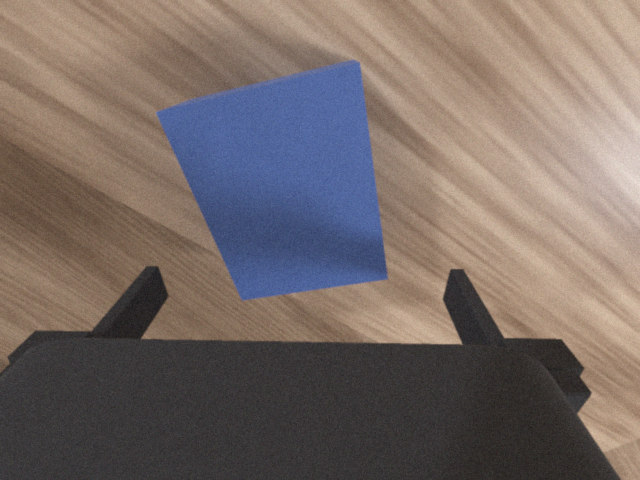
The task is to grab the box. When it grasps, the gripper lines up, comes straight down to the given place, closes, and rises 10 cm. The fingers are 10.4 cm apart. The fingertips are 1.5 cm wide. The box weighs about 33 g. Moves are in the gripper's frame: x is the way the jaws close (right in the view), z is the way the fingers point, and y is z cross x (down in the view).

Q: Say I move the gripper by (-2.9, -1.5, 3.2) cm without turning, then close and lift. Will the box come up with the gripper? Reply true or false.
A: false

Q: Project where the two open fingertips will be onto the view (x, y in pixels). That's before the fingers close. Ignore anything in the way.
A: (121, 207) and (360, 208)
